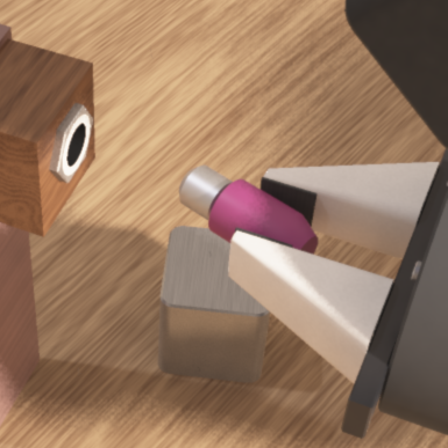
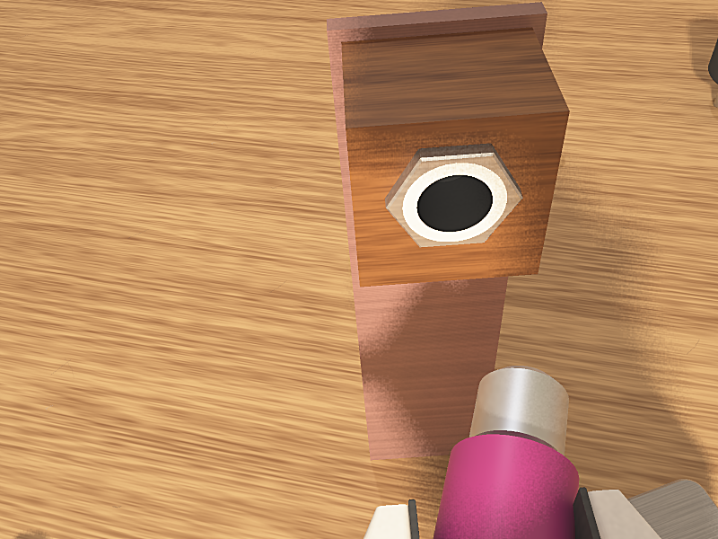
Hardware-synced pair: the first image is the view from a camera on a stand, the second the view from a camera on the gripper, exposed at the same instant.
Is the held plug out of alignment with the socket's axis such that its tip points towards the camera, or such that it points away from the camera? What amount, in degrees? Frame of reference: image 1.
away, 12.7°
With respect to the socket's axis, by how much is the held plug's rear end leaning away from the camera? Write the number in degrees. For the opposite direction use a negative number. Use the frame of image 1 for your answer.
-12.7
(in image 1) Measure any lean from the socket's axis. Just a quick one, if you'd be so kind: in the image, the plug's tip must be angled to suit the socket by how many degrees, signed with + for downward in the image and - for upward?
+13.0°
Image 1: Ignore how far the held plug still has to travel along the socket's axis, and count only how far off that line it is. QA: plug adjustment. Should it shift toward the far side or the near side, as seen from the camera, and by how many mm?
Near side, 9.7 mm
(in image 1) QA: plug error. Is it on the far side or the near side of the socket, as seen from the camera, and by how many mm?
Far side, 9.7 mm
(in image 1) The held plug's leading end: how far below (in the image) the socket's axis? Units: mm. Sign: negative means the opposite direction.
0.5
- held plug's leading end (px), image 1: (189, 181)
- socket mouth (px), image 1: (76, 145)
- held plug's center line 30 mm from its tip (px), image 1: (273, 234)
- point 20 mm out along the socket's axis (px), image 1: (141, 165)
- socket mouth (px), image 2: (454, 204)
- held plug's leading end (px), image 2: (524, 384)
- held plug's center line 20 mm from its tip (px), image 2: (507, 511)
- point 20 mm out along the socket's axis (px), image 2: (472, 291)
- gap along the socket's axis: 32.3 mm
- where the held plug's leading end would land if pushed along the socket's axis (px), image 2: (487, 233)
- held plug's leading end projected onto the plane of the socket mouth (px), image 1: (86, 149)
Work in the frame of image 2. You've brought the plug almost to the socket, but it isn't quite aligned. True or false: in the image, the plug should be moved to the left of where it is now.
True
